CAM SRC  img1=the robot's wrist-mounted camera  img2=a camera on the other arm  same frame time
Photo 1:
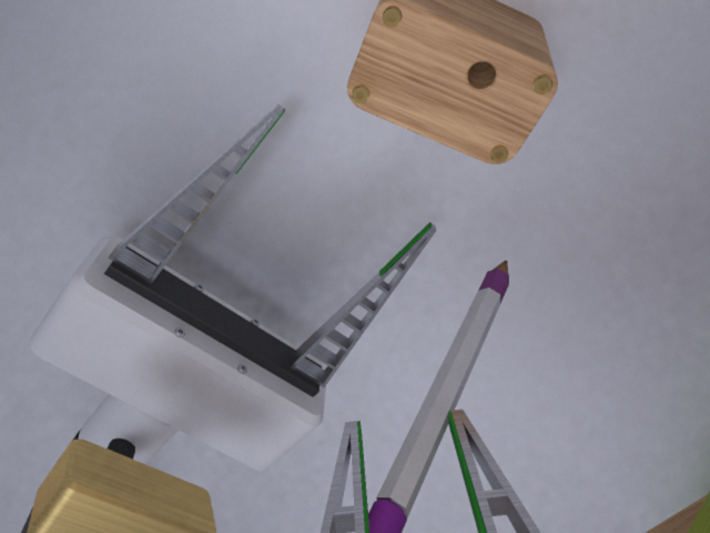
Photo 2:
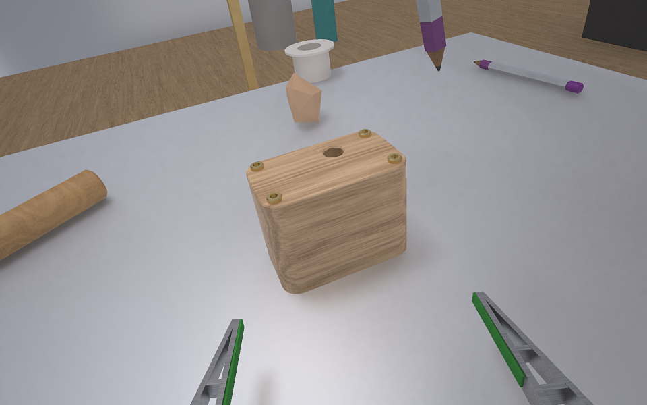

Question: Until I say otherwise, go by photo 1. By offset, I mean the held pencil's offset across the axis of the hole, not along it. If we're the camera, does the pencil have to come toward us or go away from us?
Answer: toward us
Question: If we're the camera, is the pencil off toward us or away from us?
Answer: away from us
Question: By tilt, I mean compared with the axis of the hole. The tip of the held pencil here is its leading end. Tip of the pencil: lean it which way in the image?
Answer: Left
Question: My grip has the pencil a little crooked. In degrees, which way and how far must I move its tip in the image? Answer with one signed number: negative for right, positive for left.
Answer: 17°
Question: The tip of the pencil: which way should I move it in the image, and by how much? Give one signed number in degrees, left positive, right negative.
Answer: 17°
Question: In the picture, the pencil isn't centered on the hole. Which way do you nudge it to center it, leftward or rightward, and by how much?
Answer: Leftward, 4.4 mm
